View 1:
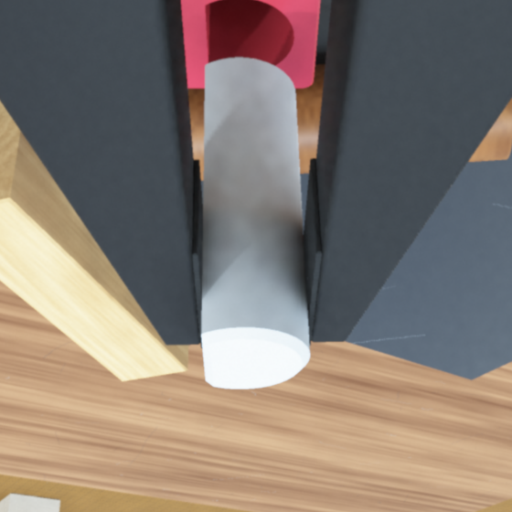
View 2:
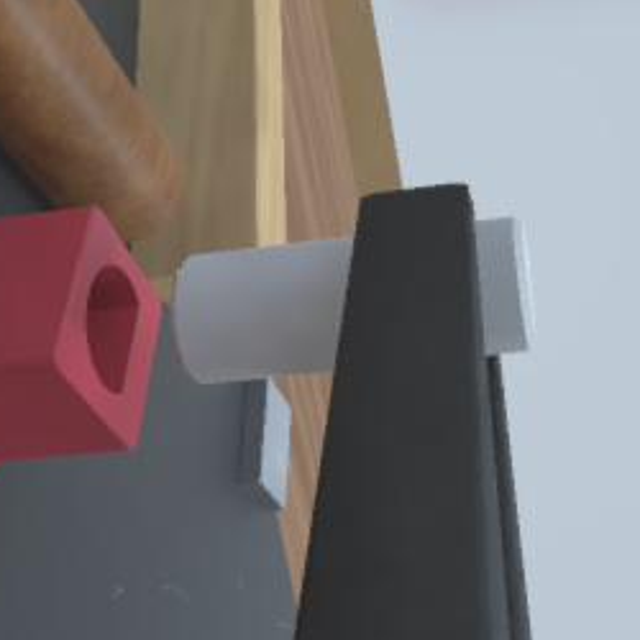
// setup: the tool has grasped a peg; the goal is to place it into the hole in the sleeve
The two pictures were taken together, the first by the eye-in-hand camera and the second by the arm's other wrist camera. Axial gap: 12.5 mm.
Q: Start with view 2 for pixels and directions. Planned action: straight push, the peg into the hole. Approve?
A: Yes. It's lined up and straight, so push it straight in.
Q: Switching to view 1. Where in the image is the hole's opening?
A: (238, 38)
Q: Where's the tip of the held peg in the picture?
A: (239, 90)
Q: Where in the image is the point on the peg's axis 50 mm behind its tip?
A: (242, 351)
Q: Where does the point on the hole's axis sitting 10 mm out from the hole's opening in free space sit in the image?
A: (238, 79)
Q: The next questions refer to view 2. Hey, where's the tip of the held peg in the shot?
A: (192, 320)
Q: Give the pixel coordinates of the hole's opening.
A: (116, 328)
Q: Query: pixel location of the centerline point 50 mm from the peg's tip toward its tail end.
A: (515, 283)
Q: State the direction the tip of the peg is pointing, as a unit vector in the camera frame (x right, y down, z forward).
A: [-0.98, 0.12, 0.15]
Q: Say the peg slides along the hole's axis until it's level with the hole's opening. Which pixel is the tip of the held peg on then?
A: (116, 328)
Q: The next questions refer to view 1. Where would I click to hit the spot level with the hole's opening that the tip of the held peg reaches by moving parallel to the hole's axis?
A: (239, 38)
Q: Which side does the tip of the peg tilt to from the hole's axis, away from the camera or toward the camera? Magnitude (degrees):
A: 0°
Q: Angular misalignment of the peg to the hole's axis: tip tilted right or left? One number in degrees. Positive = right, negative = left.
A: -1
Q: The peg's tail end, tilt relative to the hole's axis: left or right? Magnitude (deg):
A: right, 1°
